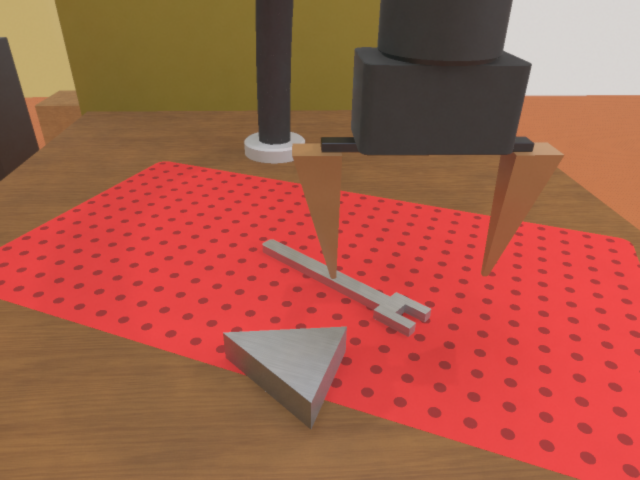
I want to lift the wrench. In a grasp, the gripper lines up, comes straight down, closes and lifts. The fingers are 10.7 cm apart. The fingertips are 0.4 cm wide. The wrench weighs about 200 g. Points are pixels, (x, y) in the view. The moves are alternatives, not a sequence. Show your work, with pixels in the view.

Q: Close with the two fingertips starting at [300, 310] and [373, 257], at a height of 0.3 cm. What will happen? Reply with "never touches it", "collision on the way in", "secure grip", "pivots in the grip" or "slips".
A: Way in: clear.
The fingers overlap it by 0.5 cm from their tips.
Width at the pads: 1.4 cm
Once gripped, the pads press on it head-on.
Weight: about 200 g
Center of mass: [341, 283], 0.3 cm horizontally from the middle of where it's gripped
The pads can hold that.
Answer: secure grip

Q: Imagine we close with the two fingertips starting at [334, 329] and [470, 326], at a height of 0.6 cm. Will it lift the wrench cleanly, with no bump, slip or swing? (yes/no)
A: Way in: clear.
The fingers overlap it by 0.3 cm from their tips.
They meet a corner or a slope.
That's too steep for friction to hold.
Answer: no
